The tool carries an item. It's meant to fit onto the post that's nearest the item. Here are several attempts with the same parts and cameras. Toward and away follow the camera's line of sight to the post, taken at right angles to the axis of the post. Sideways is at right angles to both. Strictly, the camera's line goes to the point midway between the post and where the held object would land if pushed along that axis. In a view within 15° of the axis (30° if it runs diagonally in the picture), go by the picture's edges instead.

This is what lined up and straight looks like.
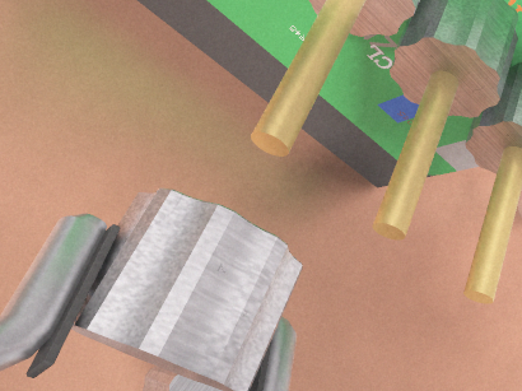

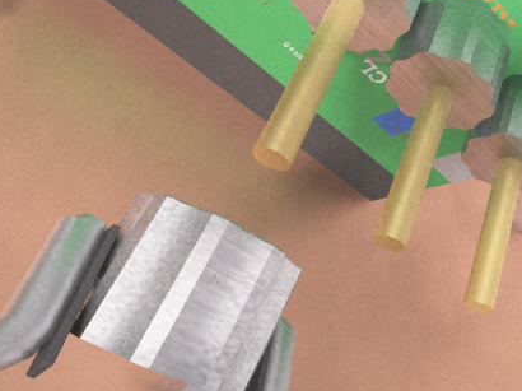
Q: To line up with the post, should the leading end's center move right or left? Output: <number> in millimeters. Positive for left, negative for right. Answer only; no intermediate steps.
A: -1.7
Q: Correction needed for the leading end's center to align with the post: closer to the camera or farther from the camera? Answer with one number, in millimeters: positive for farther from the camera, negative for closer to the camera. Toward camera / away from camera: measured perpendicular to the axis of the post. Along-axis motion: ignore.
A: +1.9
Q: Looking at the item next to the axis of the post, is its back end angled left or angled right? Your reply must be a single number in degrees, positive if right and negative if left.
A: -2
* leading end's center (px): (222, 235)

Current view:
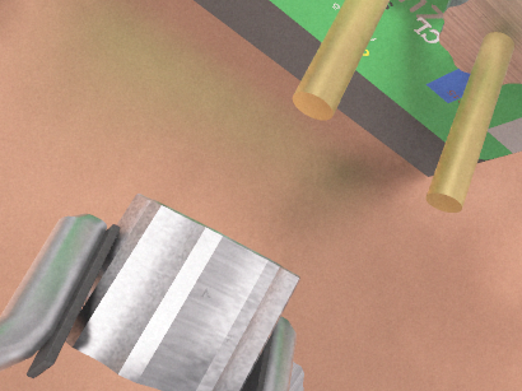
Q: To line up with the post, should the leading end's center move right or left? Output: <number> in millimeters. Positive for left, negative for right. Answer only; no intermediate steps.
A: -3.1
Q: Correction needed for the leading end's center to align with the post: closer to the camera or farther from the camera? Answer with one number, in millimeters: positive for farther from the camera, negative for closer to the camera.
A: -9.4
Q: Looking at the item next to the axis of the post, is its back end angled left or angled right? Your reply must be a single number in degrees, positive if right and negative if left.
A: -2
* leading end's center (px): (222, 236)

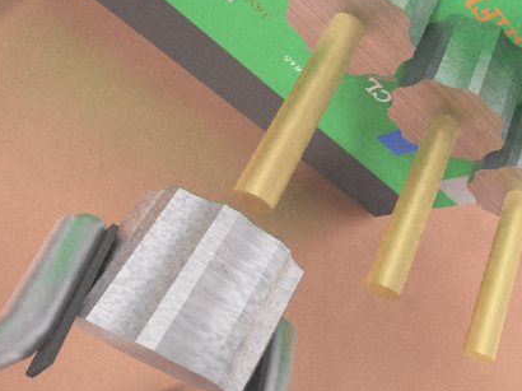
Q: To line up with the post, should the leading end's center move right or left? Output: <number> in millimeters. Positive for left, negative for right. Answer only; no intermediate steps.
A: -1.0
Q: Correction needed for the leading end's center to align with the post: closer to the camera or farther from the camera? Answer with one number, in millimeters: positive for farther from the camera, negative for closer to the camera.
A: -3.7
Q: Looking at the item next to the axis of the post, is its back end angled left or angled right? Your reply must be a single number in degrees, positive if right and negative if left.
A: -3
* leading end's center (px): (226, 237)

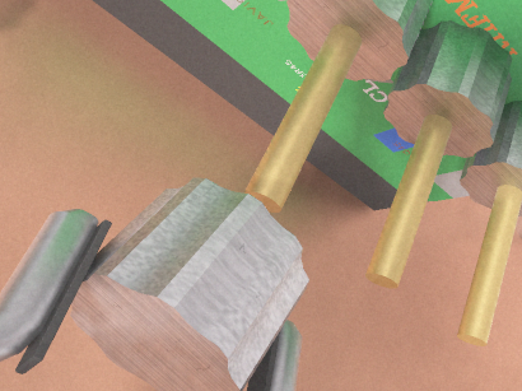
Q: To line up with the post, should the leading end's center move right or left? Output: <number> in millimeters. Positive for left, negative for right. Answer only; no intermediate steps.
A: -1.0
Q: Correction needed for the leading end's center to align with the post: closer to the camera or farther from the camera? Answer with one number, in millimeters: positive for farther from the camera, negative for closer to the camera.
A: +1.9
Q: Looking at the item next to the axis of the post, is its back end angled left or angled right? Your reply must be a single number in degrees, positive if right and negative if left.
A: -10
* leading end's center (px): (234, 244)

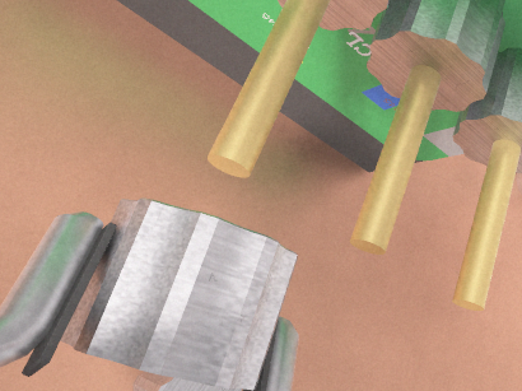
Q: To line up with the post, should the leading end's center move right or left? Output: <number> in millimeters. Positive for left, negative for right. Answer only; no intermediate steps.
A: +2.1
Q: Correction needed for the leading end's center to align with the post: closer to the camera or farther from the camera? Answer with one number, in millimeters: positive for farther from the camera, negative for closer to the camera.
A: -2.4
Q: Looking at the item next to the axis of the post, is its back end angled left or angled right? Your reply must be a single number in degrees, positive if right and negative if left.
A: +4
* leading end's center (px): (212, 230)

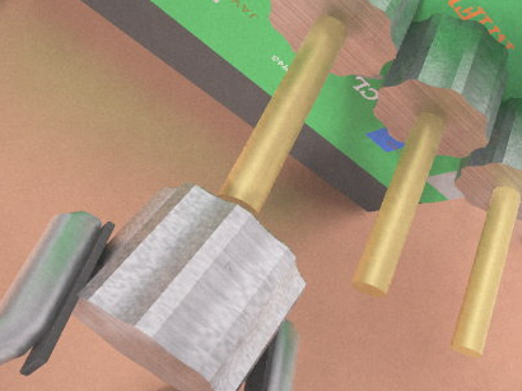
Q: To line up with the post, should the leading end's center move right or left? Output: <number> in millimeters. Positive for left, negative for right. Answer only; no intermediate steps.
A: +2.2
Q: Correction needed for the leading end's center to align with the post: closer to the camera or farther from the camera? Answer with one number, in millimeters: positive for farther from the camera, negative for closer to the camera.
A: -1.7
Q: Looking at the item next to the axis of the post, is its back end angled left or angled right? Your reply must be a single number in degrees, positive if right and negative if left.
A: -11
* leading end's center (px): (233, 242)

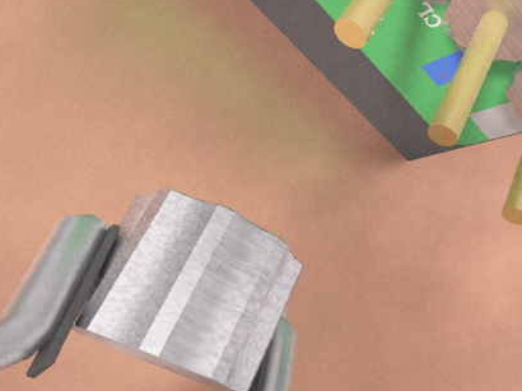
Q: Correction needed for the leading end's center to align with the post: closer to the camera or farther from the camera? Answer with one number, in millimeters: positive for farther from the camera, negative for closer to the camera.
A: -3.1
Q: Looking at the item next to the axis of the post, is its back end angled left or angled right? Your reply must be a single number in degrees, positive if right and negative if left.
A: +5
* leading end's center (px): (222, 234)
